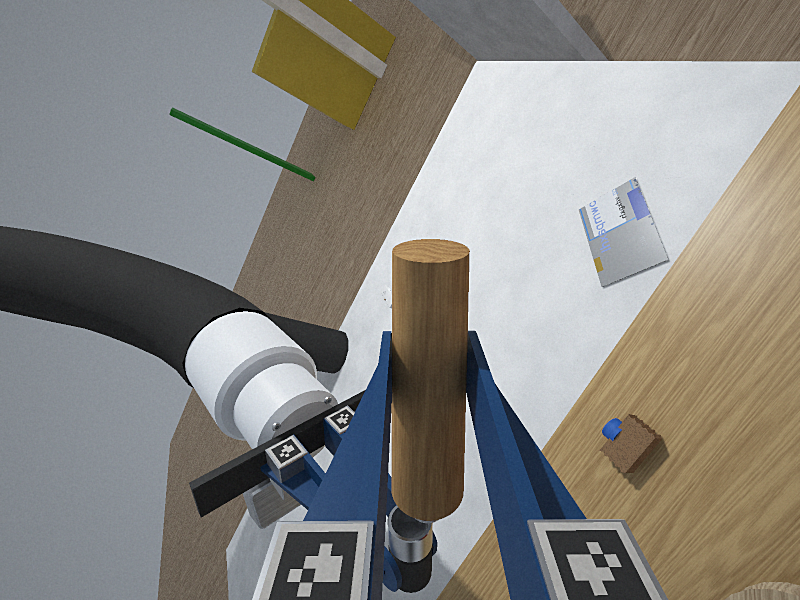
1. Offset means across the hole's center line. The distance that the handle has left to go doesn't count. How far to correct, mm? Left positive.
7.3 mm
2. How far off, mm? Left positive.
-7.3 mm
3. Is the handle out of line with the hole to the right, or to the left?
right
